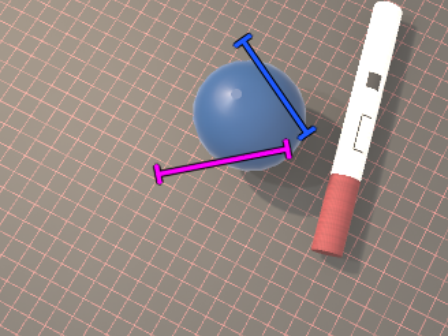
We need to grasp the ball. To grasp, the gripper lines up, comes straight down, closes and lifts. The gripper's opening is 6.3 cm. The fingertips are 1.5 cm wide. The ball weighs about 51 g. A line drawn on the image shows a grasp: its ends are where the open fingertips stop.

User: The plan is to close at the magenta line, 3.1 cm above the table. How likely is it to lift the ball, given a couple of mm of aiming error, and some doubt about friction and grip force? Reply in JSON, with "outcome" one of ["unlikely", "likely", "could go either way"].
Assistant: {"outcome": "unlikely"}
